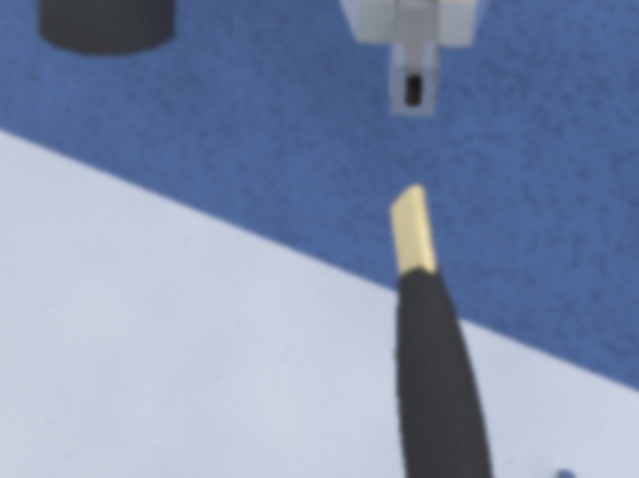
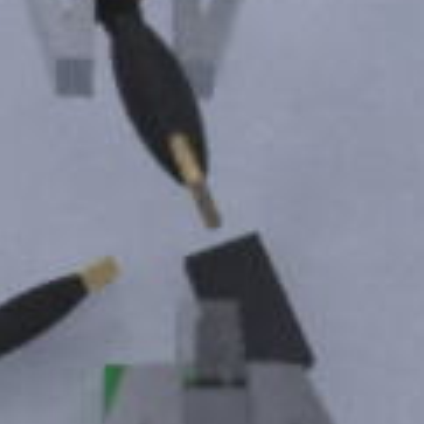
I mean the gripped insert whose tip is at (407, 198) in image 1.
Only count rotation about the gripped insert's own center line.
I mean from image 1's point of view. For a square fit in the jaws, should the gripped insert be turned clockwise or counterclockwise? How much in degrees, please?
counterclockwise, 24°
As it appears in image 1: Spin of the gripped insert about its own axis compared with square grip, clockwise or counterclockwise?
clockwise
